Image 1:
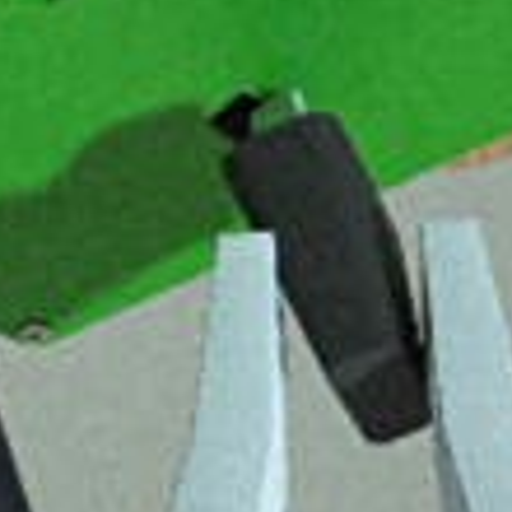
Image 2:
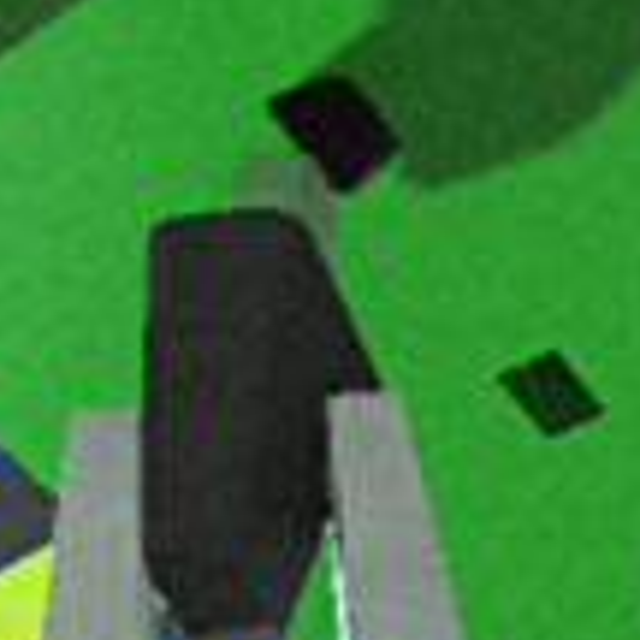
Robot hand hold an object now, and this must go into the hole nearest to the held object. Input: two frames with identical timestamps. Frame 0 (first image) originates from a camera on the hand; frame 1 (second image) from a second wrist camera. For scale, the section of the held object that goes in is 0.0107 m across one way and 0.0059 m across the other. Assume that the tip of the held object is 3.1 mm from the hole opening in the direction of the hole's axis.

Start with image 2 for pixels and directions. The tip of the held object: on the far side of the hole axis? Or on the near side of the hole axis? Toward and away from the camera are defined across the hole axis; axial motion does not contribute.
Far side
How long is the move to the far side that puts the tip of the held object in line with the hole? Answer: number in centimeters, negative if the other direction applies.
-0.3
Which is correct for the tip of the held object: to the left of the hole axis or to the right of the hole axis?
Left
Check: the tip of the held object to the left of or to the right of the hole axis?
Left
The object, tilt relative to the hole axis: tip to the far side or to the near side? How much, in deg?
12.3° to the near side
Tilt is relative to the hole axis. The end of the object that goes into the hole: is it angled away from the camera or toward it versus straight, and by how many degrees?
Toward the camera, 12.3°
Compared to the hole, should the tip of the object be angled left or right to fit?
Left.
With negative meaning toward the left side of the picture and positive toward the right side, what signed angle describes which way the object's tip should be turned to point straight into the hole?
-9.8°
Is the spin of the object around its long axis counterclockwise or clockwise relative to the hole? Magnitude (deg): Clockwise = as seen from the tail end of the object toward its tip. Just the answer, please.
16.7° clockwise
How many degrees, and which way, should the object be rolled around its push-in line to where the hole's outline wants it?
16.7° counterclockwise.
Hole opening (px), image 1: (253, 127)
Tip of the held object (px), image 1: (286, 128)
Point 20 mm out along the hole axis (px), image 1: (266, 280)
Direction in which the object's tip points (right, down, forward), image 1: [-0.17, -0.67, 0.72]
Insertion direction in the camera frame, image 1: [-0.03, -0.84, 0.55]
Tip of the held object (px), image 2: (293, 191)
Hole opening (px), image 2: (338, 131)
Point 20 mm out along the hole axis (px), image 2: (347, 288)
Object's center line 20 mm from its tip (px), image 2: (253, 391)
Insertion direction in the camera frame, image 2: [0.11, -0.67, 0.73]
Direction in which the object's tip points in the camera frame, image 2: [0.24, -0.81, 0.54]
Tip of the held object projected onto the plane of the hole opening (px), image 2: (293, 168)
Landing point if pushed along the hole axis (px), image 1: (283, 105)
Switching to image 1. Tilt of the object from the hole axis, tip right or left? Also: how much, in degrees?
9.2° left
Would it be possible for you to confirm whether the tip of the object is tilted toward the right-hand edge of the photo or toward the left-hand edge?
It is tilted toward the left-hand edge.
